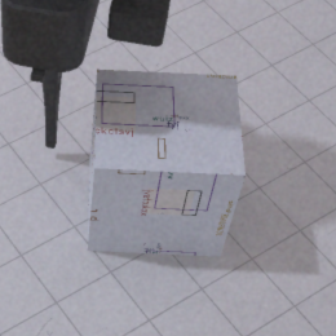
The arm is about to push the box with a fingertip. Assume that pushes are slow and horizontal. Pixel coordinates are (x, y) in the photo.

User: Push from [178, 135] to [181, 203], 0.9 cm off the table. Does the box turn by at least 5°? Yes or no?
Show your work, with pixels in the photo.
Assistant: In the photo, it goes mostly down.
The center of mass is at [160, 165]. Projected to the push's height, it's at [154, 198].
The push's line passes right of the center of mass.
Pushing down, right of the center of mass, turns it clockwise.
Answer: Yes
